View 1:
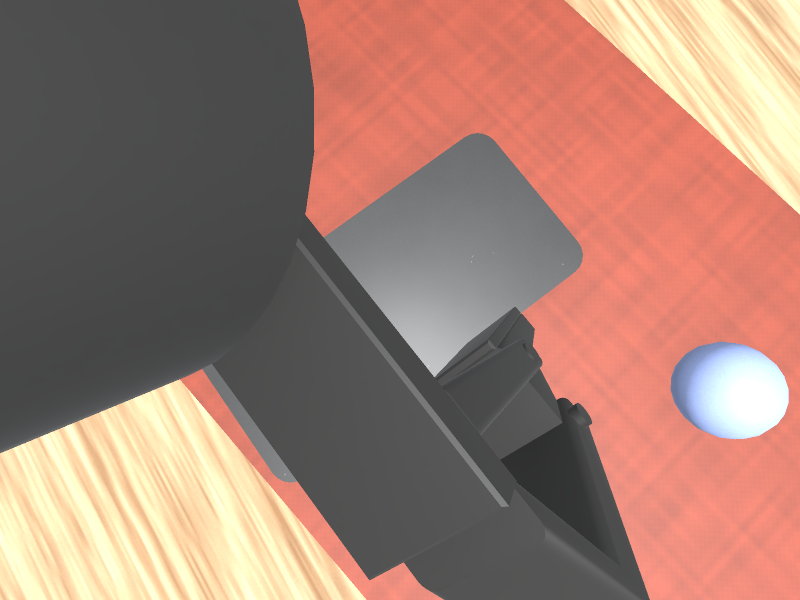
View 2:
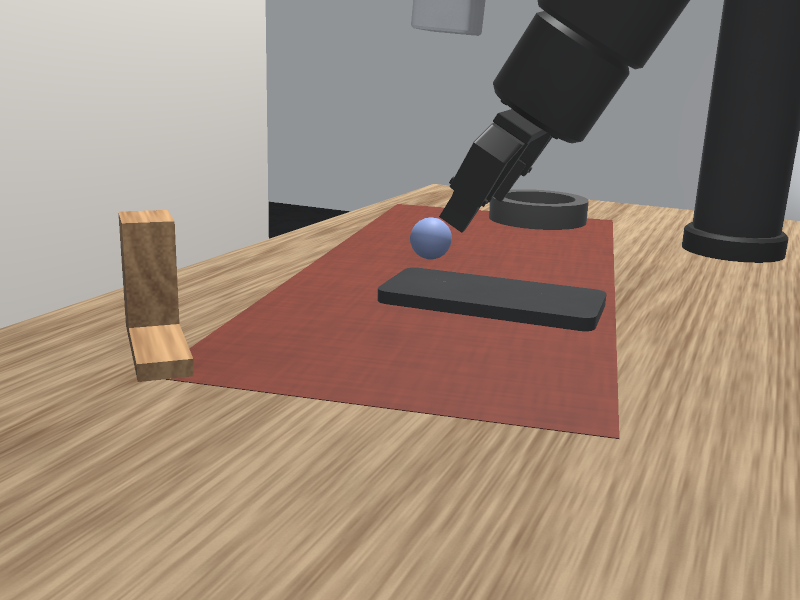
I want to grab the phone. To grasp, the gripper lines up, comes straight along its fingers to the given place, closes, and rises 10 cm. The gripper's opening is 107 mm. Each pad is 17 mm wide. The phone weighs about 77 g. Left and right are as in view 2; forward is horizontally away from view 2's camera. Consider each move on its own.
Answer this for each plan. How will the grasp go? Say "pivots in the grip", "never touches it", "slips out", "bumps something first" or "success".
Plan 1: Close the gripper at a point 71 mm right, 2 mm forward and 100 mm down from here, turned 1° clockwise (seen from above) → bumps something first
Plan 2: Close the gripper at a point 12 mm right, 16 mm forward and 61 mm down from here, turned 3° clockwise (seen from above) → success
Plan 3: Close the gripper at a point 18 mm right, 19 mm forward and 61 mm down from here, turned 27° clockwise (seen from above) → slips out
